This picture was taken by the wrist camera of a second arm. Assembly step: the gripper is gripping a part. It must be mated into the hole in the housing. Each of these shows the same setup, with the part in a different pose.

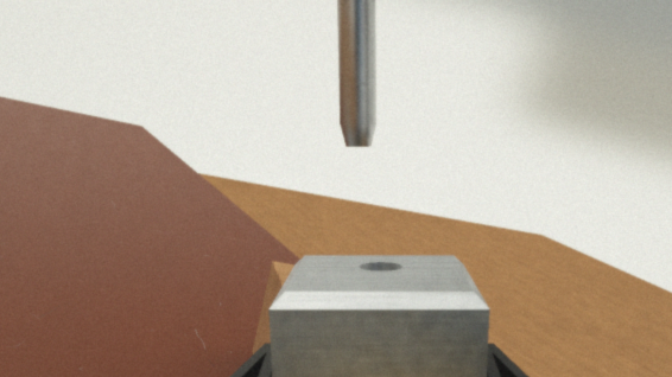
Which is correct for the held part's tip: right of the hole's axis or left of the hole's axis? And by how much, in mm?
Left, 3.6 mm

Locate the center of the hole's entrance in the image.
(380, 266)

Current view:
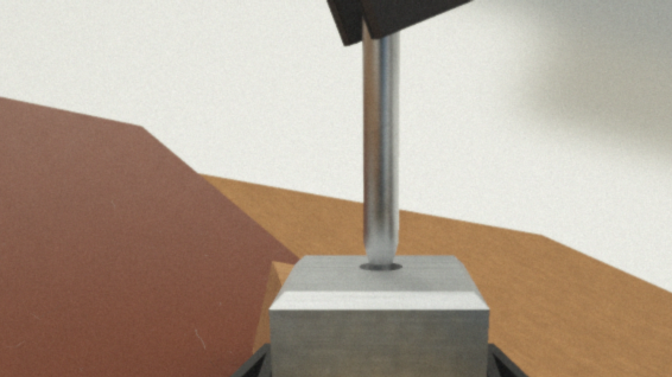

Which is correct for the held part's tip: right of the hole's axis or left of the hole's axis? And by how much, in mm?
0.0 mm

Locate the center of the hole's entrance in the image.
(380, 266)

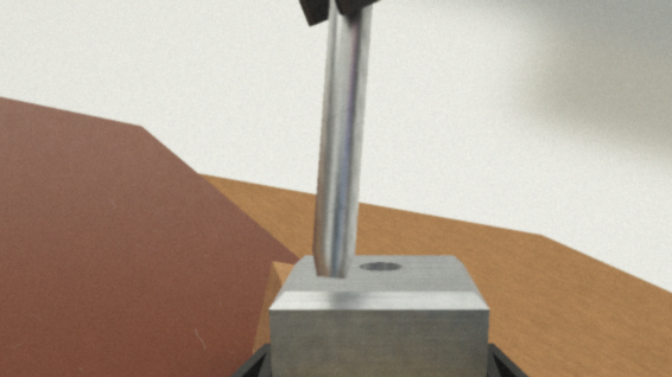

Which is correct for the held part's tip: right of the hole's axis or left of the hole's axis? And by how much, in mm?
Left, 7.5 mm

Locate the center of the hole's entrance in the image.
(380, 266)

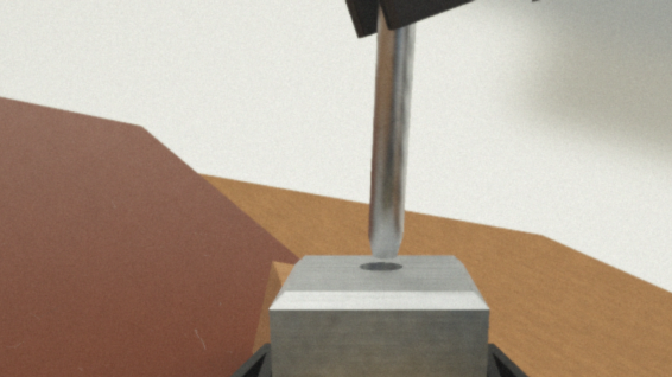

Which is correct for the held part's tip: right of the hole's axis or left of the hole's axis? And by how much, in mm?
Right, 0.6 mm

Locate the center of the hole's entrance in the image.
(380, 266)

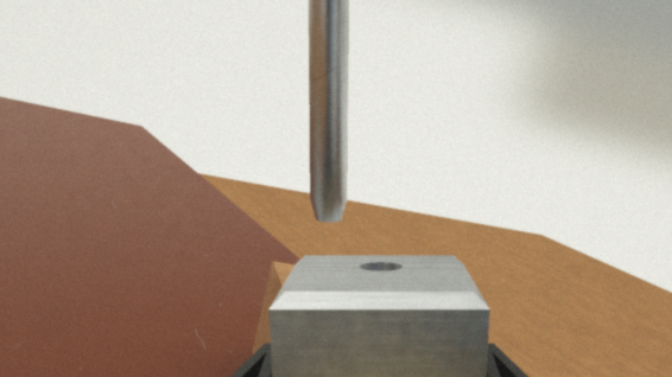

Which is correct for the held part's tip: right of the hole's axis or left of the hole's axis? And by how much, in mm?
Left, 8.5 mm

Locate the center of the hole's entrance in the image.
(380, 266)

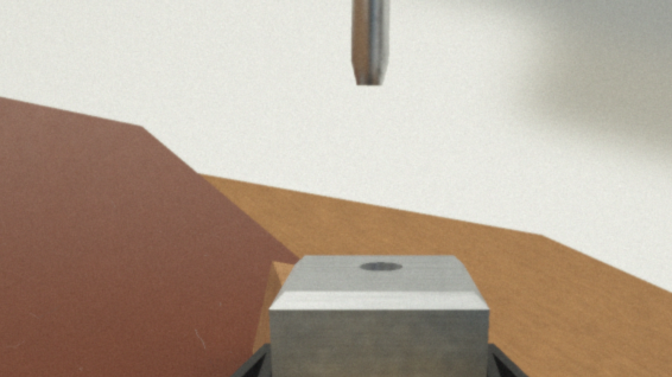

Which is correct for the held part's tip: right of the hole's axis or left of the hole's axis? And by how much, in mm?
Left, 1.8 mm

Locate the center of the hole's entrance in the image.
(380, 266)
